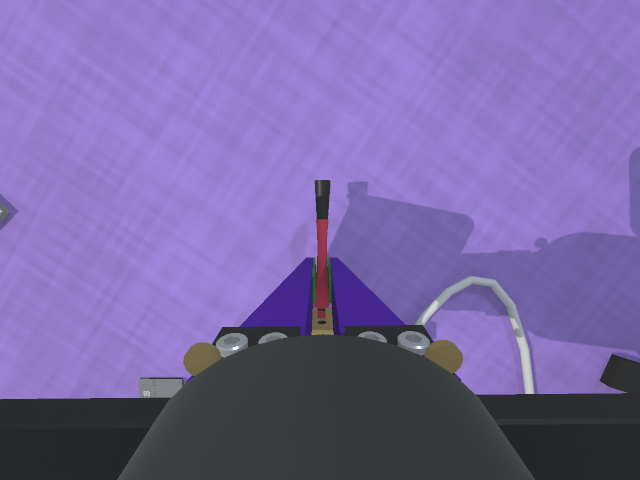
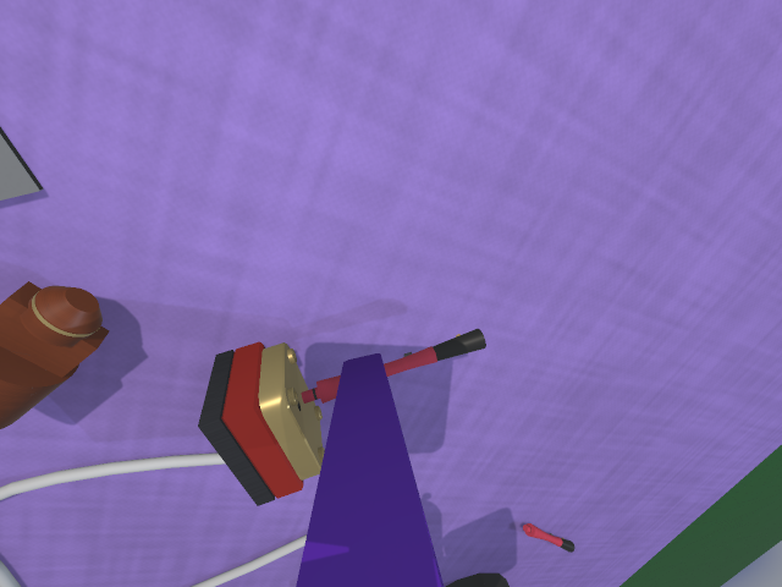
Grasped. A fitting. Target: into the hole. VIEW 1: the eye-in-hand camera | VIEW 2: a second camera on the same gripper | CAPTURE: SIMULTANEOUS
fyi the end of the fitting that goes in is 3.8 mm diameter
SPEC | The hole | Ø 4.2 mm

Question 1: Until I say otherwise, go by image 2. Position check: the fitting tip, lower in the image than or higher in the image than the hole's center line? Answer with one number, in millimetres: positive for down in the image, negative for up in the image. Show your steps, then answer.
Tip at (303, 398), hole at (298, 404)
Gap along the axis ≈ 1.6 mm
Pushed straight in, it lands at (298, 399)
Its miss has a component of 5.3 px up in the image
Scale that way ≈ 3.1 px/mm
Offset = 5.3 / 3.1 = 1.7 mm
Answer: -1.7
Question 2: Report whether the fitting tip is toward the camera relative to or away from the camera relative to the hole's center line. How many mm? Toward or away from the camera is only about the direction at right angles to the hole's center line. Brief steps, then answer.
Image 2: tip at (303, 398), hole at (298, 404)
Image 1: tip at (321, 317), hole at (322, 322)
Let g be the gap along the axis, d the offset away from image 2's camera, and s the offset downward in image 2
s ≈ -1.7 mm
In image 2 it looks 1.8 mm out along the axis: 0.98 g + 0.21 d = 1.8
In image 1 it looks -0.2 mm across the axis (right is positive): 0.69 d + 0.72 s = -0.2
Solving: g = 1.5 mm, d = 1.5 mm
Answer: Away, 1.5 mm
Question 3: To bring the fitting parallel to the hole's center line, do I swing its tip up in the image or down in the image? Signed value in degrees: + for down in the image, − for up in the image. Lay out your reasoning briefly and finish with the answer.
Tip at (303, 398)
50 mm back along its center line: (442, 351)
If it were straight, that would be at (443, 351)
The difference has a component of 0.8 px up in the image
At about 2.93 px/mm, that's 0.8 / 2.93 = 0.3 mm
Its back end leans asin(0.3 / 50) = 0° that way
Answer: 0
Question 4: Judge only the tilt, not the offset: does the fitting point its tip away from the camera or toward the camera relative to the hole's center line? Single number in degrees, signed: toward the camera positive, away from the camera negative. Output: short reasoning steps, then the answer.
If it were straight, the fitting would be seen about 79° from end-on
It's seen about 81° from end-on
Its back end leans 81 - 79 = 2° away from the camera, so its tip points toward the camera
Answer: +2
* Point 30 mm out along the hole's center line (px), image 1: (321, 259)
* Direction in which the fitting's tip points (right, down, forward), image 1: [-0.01, 1.00, 0.08]
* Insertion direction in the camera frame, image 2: [-0.95, 0.29, -0.10]
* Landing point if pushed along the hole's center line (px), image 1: (321, 320)
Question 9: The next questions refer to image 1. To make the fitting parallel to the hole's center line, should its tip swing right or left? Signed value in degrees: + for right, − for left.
+1
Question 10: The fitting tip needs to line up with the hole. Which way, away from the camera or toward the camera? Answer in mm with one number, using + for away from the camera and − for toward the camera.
-2.3
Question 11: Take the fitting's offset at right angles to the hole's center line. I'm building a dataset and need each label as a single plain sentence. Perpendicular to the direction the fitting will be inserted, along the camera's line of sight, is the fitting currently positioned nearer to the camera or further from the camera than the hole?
It is positioned further from the camera.
